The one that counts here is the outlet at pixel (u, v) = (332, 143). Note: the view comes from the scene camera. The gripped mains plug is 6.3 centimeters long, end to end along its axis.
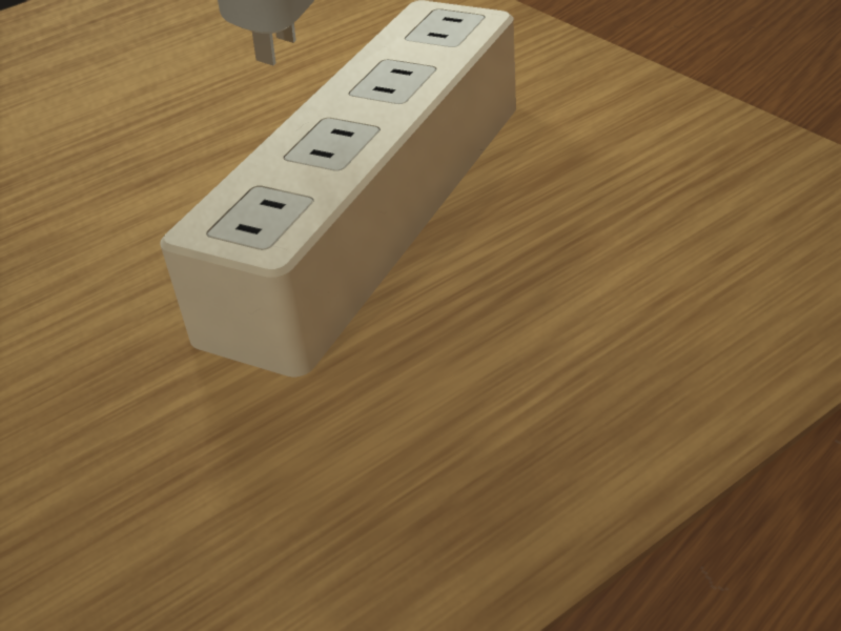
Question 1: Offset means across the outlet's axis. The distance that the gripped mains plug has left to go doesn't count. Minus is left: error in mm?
-12.2 mm

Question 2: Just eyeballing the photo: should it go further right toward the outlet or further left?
It should go further right.

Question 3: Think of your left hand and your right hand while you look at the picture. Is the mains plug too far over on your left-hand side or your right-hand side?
It's too far over on the left-hand side.

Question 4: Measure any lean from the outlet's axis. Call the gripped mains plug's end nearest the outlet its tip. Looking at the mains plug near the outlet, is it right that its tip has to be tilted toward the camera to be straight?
Yes

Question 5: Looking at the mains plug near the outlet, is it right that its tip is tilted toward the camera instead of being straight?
No

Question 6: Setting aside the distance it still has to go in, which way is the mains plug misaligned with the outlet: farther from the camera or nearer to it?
Farther

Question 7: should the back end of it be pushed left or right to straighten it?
left

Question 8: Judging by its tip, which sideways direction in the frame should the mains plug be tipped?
Right

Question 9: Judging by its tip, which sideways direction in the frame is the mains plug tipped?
Left
